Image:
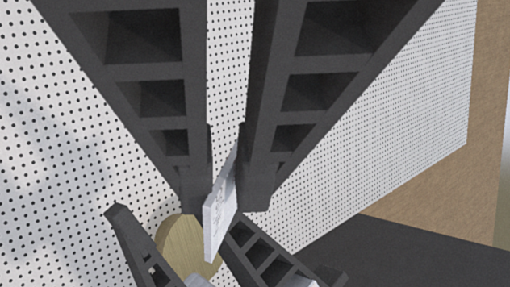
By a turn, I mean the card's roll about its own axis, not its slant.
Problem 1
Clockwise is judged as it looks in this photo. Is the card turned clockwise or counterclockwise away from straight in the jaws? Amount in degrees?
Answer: Clockwise, 26 degrees
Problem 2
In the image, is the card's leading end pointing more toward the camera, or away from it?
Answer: Away
